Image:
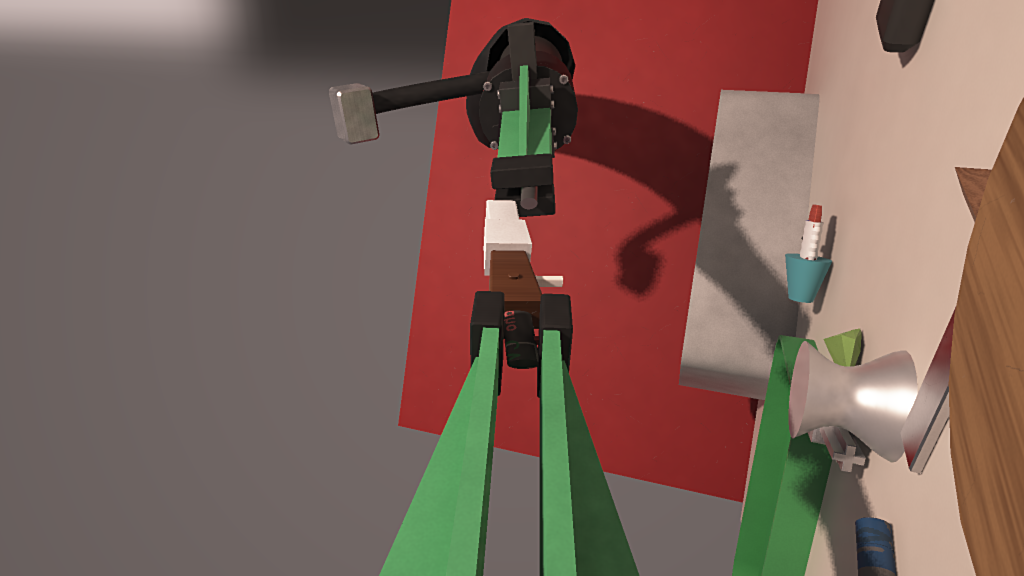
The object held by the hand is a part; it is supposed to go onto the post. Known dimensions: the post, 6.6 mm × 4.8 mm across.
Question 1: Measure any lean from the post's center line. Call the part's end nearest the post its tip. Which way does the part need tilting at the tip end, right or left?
Right
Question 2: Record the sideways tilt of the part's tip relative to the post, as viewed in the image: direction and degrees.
Left, 7.5°
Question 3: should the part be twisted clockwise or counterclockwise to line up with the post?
counterclockwise
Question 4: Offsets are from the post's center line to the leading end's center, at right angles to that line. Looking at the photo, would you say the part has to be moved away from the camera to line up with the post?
No
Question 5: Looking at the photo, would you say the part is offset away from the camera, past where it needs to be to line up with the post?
Yes
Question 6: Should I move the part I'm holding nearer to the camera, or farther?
I should move it nearer.
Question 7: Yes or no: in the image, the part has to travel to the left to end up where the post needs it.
No
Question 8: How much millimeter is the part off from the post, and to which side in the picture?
10.7 mm to the left
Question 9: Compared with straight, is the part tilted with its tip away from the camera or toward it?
It's tilted with its tip toward the camera.
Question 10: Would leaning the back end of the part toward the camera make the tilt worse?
No
